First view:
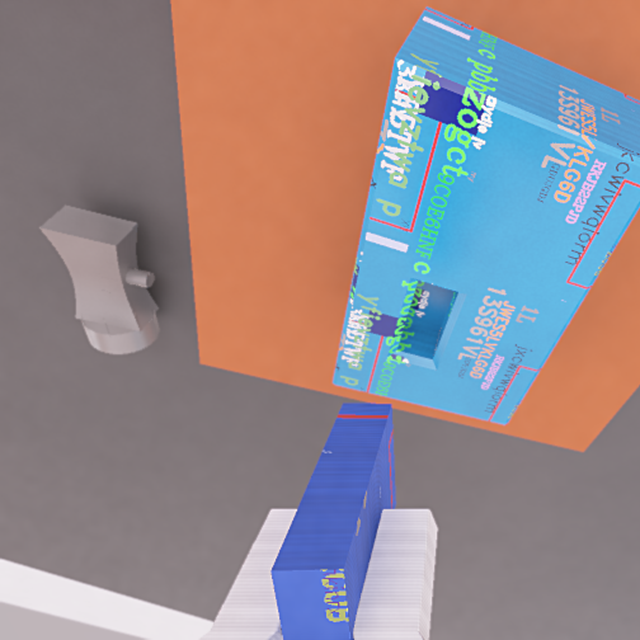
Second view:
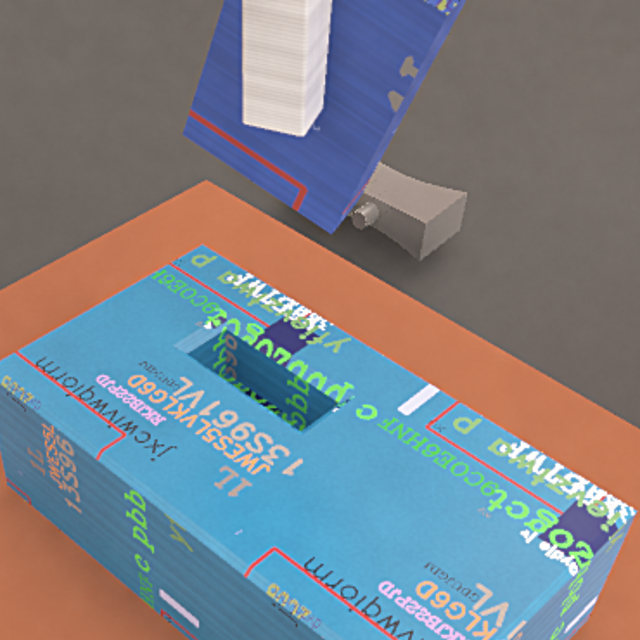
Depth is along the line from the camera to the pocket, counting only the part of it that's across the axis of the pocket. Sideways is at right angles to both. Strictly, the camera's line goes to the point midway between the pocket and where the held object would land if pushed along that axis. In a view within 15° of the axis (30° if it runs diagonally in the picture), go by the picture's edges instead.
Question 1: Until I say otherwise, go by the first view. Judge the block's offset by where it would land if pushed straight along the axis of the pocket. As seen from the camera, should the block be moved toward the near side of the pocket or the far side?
near

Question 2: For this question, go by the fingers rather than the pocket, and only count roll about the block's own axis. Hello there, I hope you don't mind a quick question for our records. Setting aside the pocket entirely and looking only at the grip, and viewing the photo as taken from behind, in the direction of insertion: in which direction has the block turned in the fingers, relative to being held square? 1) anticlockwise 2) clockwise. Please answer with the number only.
2

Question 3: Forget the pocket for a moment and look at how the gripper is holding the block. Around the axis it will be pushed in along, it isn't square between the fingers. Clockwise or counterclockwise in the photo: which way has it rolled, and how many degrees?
clockwise, 6 degrees

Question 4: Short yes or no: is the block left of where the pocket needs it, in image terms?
Yes

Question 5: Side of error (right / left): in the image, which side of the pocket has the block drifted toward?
Left

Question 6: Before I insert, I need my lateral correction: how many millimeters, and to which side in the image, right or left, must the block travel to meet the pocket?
4 mm, right

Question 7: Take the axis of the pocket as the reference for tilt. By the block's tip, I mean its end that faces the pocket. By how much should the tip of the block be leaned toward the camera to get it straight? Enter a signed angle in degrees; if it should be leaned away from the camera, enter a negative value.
20°

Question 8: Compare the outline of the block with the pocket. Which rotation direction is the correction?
Clockwise
